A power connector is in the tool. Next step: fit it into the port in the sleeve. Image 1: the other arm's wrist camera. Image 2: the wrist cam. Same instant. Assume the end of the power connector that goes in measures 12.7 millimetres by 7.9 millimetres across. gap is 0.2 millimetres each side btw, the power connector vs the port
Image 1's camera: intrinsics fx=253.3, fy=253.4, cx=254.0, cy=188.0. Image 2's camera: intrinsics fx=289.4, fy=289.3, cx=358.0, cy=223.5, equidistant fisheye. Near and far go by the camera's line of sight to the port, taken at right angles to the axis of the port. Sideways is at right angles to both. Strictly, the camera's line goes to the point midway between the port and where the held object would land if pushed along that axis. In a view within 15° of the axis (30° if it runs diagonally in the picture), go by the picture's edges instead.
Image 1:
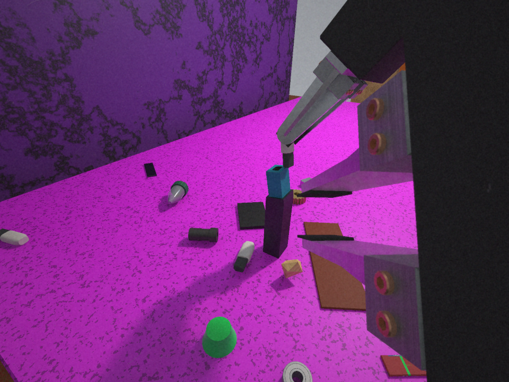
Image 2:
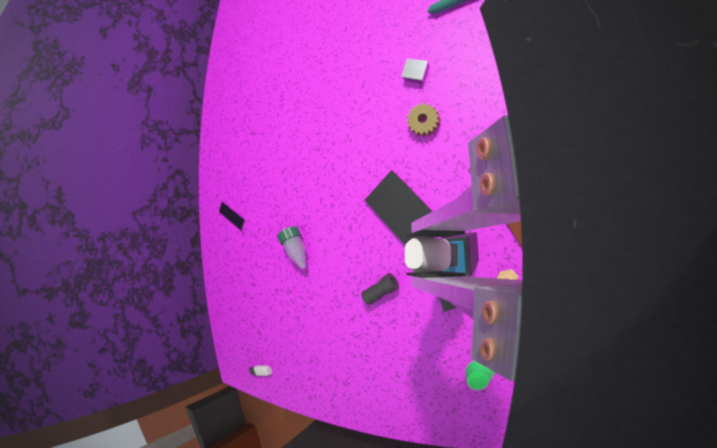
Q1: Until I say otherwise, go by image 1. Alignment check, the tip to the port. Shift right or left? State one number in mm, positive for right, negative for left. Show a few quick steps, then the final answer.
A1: Tip at (288, 166), port at (277, 168)
Gap along the axis ≈ 0.9 mm
Pushed straight in, it lands at (288, 167)
Its miss has a component of 11.0 px right
Scale that way ≈ 0.91 px/mm
Offset = 11.0 / 0.91 = 12.1 mm
So: -12.1
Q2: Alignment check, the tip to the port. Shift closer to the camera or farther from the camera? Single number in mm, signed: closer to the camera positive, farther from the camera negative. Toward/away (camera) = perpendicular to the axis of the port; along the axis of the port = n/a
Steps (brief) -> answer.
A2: Image 1: tip at (288, 166), port at (277, 168)
Image 2: tip at (451, 254), port at (435, 264)
Let g be the gap along the axis, d the offset away from image 1's camera, and s the offset to the right in image 1
s ≈ 12.1 mm
In image 1 it looks 0.7 mm out along the axis: 0.94 g + 0.34 d - 0.01 s = 0.7
In image 2 it looks -1.8 mm across the axis (down is positive): -0.99 d - 0.17 s = -1.8
Solving: g = 1.0 mm, d = -0.3 mm
So: -0.3
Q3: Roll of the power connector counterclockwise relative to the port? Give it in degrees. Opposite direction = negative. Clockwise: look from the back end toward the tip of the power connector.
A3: -1
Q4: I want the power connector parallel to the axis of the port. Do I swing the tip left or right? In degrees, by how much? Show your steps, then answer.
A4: Tip at (288, 166)
20 mm back along its center line: (287, 148)
If it were straight, that would be at (286, 149)
The difference has a component of 1.0 px right
At about 0.94 px/mm, that's 1.0 / 0.94 = 1.1 mm
Its back end leans asin(1.1 / 20) = 3° that way, so its tip points left
So: Right, 3°
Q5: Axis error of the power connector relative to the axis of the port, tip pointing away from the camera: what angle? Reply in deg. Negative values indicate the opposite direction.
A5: -7
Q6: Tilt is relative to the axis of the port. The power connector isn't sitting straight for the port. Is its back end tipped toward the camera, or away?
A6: Away
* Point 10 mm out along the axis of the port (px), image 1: (276, 159)
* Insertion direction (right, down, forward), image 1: [0.13, 0.90, 0.41]
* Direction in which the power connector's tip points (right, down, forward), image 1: [0.07, 0.95, 0.31]
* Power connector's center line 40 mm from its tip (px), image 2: (419, 254)
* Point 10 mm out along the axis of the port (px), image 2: (428, 267)
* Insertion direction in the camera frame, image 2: [0.61, -0.03, 0.79]
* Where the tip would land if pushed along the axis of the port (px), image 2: (451, 254)
